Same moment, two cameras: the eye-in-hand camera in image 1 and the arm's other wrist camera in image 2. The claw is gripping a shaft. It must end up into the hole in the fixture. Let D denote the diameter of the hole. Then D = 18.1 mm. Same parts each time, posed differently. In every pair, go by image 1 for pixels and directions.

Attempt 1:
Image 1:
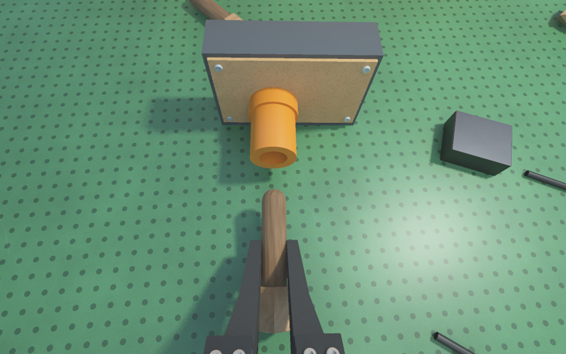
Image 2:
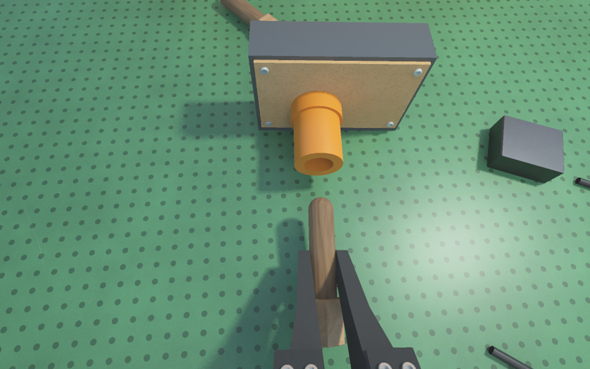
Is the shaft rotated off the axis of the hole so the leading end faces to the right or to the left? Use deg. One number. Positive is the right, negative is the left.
0

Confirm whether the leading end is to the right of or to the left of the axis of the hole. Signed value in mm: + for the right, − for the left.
0.4

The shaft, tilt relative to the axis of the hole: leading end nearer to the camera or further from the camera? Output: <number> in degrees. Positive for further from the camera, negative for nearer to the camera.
-8

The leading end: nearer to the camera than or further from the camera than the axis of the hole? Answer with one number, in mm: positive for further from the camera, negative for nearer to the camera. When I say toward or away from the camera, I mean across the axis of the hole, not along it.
2.7

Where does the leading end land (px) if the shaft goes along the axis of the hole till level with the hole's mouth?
[273, 160]

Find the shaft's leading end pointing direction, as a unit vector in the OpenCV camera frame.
[-0.01, -0.96, 0.27]

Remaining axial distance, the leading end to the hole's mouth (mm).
20.3 mm

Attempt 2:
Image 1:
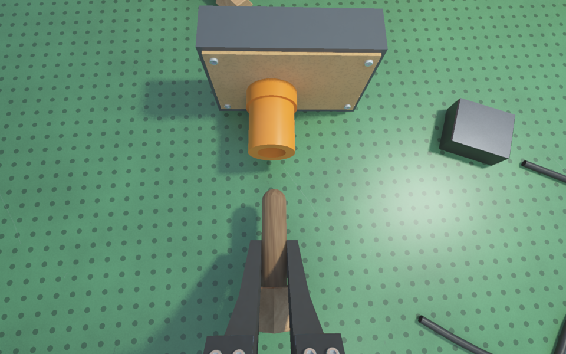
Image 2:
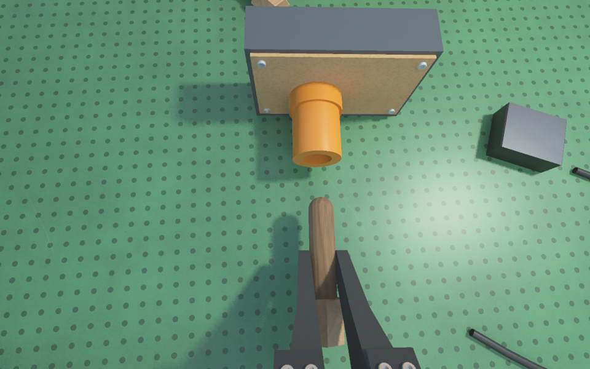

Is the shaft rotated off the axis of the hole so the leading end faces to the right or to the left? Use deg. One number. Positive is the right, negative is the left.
0

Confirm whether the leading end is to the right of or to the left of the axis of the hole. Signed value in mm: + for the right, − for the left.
1.4

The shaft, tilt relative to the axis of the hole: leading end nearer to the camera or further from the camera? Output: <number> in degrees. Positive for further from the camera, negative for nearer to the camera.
0

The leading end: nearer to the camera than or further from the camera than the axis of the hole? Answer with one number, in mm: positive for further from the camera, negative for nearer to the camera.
0.1

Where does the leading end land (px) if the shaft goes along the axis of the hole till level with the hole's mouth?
[273, 153]

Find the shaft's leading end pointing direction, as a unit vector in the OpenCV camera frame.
[-0.01, -0.97, 0.26]

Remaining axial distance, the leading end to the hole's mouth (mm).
23.8 mm

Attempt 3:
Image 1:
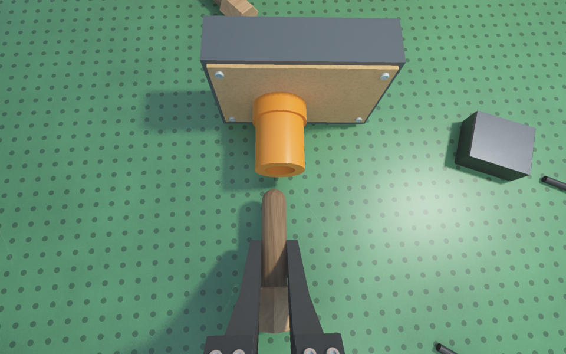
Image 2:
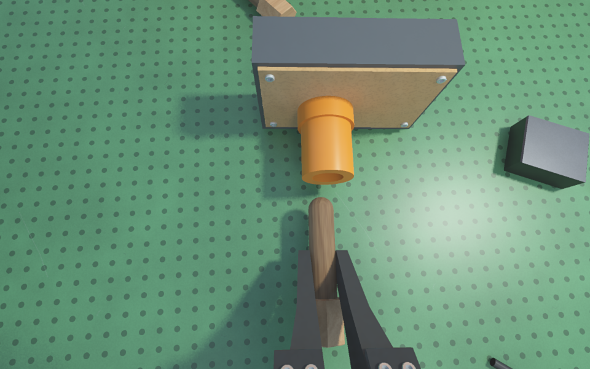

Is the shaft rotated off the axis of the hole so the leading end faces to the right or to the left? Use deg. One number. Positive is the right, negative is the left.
0

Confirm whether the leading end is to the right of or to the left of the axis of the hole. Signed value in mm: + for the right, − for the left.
-3.7

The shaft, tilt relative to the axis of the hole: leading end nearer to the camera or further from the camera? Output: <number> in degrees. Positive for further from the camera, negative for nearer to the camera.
0

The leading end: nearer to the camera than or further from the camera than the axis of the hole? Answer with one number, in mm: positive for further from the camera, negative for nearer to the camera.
8.2

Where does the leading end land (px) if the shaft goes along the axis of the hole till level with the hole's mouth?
[273, 174]

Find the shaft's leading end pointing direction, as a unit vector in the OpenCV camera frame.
[-0.01, -0.96, 0.26]

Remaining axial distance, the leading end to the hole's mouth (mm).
9.7 mm
